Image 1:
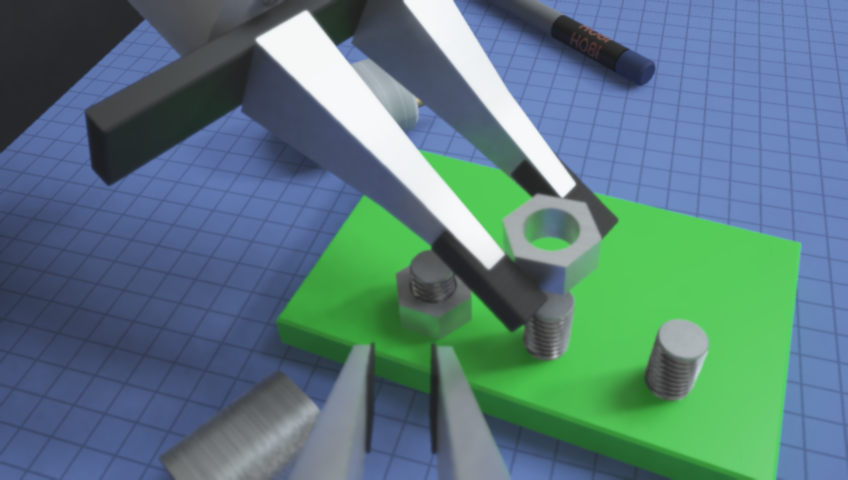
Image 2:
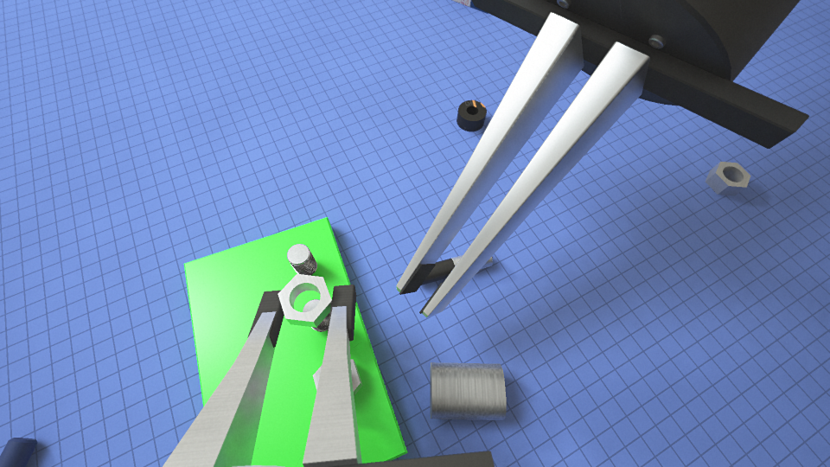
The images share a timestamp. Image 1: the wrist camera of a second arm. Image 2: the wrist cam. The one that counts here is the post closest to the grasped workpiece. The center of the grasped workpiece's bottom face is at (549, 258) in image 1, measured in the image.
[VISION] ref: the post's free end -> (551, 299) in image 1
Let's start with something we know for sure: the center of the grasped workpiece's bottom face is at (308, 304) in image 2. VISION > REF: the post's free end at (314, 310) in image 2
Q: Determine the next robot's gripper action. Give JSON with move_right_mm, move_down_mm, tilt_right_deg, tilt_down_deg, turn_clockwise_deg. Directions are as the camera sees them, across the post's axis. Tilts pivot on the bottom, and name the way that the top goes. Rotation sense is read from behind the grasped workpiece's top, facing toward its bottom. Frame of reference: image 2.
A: {"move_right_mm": -0.9, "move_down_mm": -1.3, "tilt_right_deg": -4, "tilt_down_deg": -1, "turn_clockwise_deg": 0}
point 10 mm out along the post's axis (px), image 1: (554, 272)
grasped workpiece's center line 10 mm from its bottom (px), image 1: (551, 229)
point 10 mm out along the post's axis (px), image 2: (309, 304)
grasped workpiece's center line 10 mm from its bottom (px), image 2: (305, 297)
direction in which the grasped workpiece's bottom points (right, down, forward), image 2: [-0.09, 0.45, 0.89]
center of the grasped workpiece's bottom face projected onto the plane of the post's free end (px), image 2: (316, 313)
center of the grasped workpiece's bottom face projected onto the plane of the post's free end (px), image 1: (544, 298)
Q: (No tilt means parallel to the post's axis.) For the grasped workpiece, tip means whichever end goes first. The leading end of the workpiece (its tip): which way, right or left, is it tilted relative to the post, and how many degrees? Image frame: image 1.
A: Right, 3°
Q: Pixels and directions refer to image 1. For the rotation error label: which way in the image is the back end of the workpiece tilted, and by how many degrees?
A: Left, 3°
